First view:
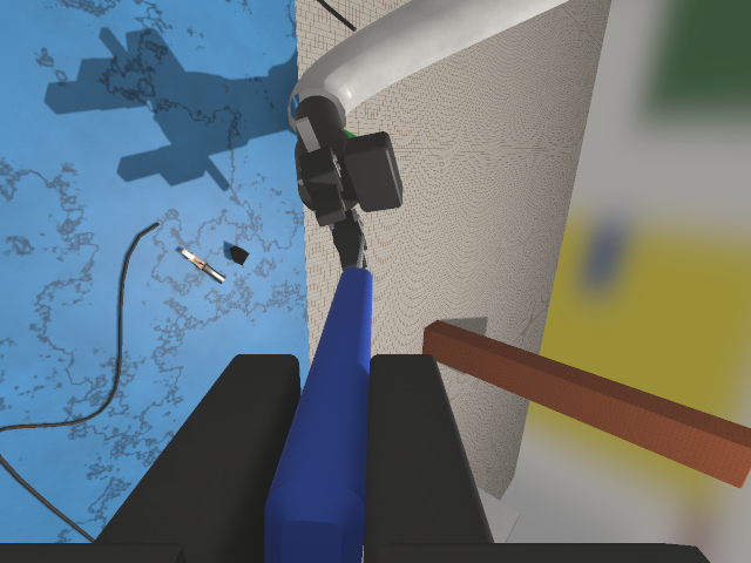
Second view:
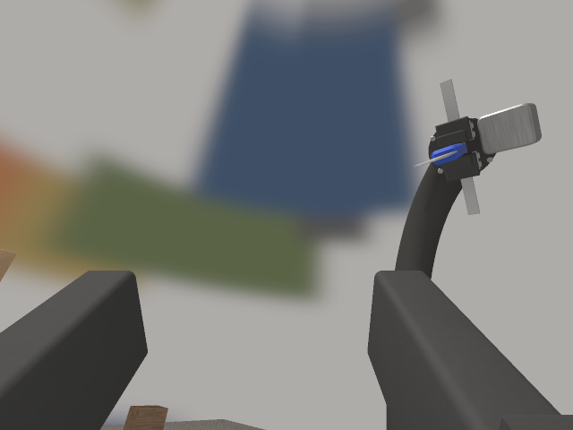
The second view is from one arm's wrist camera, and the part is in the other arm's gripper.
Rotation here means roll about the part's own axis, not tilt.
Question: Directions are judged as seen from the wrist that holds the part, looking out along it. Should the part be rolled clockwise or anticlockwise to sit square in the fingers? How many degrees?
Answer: anticlockwise, 5°
